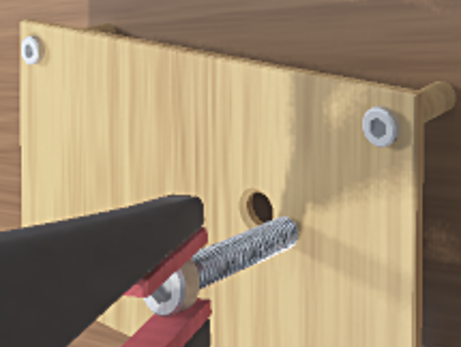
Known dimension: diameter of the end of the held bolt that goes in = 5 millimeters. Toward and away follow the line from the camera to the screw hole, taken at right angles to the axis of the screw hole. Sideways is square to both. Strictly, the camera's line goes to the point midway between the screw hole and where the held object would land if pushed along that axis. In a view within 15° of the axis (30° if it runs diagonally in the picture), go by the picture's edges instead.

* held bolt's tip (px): [286, 231]
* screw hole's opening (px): [256, 210]
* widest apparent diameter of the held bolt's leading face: 32 px
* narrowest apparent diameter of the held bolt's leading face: 24 px
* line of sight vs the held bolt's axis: 35°
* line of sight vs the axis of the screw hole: 44°
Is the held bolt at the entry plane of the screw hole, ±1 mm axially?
yes
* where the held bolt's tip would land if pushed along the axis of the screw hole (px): [288, 230]
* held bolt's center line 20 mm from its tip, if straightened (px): [202, 281]
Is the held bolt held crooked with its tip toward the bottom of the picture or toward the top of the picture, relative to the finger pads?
down
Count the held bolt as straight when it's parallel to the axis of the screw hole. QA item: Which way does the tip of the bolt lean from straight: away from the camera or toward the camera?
The tip leans 9° away from the camera.
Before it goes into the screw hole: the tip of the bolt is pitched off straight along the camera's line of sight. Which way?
Away from the lens
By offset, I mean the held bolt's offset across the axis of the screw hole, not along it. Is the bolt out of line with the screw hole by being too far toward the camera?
Yes
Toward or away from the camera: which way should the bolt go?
Away from the camera
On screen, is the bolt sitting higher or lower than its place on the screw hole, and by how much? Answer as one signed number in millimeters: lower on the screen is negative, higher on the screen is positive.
-5.2 mm
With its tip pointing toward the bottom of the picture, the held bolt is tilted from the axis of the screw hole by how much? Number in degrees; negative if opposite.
4
